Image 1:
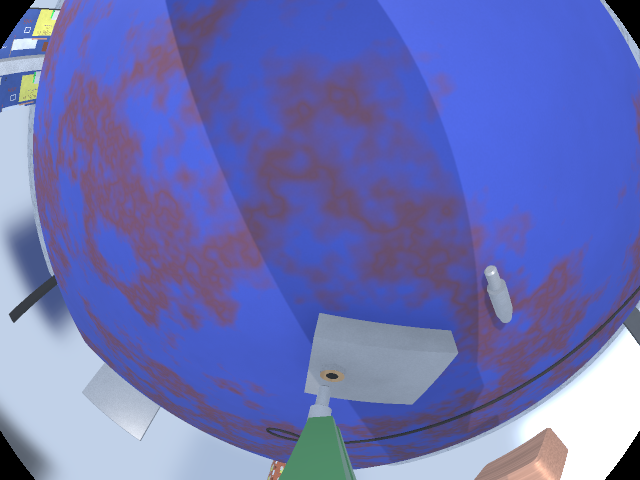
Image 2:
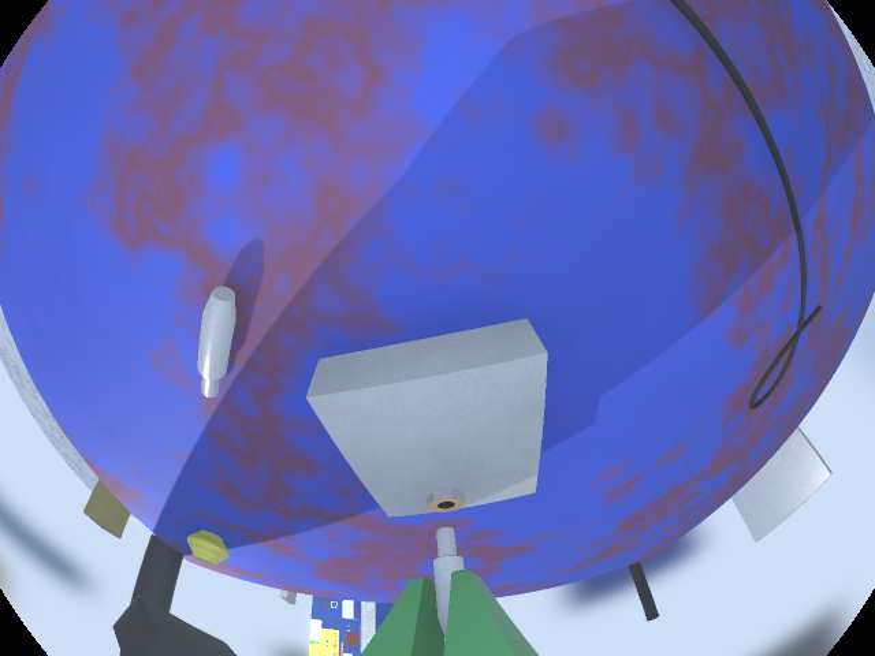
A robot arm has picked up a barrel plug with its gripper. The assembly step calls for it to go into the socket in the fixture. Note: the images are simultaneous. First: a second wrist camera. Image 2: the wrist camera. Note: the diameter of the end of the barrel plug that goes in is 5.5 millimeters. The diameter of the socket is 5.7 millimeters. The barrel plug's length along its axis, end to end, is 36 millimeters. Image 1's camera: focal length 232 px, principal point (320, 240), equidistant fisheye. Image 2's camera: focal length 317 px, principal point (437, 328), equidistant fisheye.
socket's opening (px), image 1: (332, 376)
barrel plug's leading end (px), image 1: (325, 387)
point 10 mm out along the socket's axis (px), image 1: (329, 394)
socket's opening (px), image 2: (446, 505)
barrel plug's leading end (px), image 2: (445, 528)
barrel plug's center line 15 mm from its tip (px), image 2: (449, 571)
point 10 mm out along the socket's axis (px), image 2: (449, 532)
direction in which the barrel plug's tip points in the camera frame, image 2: [-0.07, -0.55, 0.83]
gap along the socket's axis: 7.4 mm
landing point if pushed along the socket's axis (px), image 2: (442, 508)
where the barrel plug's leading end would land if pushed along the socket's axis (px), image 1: (327, 373)
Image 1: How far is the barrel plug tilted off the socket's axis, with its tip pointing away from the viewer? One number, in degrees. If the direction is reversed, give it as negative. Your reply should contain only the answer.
1
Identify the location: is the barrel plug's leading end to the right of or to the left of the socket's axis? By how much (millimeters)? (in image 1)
left, 2.2 mm
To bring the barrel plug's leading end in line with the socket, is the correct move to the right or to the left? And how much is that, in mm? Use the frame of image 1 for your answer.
right, 2.2 mm
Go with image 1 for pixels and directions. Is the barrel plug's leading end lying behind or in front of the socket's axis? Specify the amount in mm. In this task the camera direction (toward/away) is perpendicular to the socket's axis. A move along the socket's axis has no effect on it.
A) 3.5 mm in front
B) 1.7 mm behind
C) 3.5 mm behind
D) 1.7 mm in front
D
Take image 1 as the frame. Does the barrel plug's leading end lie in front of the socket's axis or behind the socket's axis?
in front
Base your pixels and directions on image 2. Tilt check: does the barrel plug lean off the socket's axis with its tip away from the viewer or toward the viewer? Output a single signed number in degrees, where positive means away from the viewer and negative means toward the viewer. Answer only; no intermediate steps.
-1
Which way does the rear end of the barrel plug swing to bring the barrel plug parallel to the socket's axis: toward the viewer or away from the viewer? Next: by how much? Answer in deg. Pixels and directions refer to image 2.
toward, 1°
